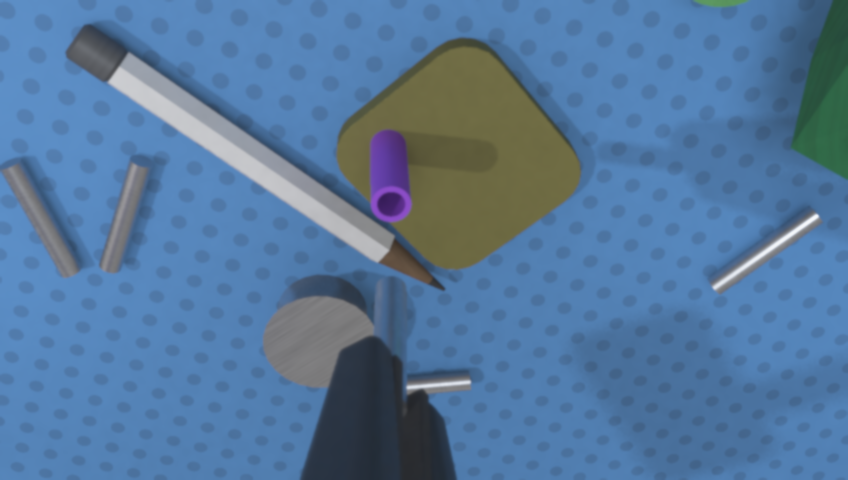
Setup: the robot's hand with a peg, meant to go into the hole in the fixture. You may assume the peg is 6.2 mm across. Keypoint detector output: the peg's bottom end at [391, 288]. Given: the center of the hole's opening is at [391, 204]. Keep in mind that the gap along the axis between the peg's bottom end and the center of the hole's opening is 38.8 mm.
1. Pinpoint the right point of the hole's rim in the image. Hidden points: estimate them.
[405, 203]
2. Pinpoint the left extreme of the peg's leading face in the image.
[375, 289]
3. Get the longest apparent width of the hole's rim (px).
29 px
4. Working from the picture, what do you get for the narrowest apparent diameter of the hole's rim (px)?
25 px
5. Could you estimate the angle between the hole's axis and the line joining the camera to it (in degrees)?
29°
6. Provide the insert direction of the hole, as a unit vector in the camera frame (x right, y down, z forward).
[-0.06, -0.52, 0.85]
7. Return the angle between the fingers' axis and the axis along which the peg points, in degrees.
0°
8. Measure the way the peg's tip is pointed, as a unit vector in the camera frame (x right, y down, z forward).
[-0.02, -0.52, 0.85]
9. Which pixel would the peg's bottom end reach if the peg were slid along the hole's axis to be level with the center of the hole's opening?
[387, 195]
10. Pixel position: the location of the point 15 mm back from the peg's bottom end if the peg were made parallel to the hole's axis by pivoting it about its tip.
[393, 334]
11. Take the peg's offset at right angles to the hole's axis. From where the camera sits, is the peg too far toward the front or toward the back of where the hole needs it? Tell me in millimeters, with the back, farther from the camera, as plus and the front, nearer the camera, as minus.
-2.4 mm
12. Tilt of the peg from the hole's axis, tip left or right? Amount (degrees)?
right, 2°
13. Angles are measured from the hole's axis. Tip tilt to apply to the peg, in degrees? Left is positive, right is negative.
+2°
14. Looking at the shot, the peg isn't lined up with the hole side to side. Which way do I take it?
Right
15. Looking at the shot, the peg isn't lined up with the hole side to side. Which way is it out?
Left
